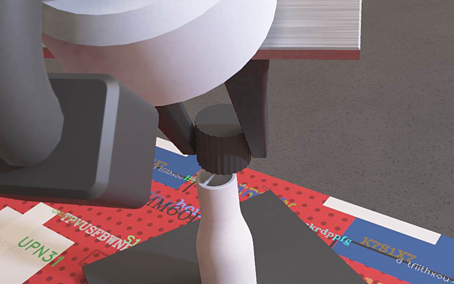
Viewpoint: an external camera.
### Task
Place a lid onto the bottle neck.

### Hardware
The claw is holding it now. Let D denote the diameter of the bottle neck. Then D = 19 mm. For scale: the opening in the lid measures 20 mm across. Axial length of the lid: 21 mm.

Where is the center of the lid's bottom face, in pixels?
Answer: [223, 157]
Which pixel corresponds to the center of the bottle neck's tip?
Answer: [215, 176]
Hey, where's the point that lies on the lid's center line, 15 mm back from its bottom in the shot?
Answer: [223, 130]
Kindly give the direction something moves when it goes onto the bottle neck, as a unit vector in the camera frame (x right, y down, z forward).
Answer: [0.09, 0.84, 0.53]
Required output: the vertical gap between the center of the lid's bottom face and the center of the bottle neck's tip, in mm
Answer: 7.9
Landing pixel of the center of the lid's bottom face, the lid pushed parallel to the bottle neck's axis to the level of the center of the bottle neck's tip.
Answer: [225, 171]
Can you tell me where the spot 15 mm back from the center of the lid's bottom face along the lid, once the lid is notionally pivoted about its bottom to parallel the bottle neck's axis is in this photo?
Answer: [220, 129]
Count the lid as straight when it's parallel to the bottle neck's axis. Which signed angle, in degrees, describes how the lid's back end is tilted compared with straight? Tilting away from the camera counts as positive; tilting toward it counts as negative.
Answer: -6°
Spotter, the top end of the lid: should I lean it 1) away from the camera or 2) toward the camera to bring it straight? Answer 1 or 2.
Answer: 1
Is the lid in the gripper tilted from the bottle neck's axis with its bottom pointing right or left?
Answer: left
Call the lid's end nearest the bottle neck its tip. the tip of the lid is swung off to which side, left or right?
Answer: left
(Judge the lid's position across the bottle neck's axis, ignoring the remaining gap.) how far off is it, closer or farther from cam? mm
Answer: farther, 3.0 mm
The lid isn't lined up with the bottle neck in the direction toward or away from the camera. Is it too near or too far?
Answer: Too far
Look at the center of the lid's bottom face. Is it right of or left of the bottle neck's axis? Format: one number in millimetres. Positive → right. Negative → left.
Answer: 4.8
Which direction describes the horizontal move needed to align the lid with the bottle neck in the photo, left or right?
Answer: Left
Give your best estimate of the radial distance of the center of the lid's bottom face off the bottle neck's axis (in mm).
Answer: 5.6
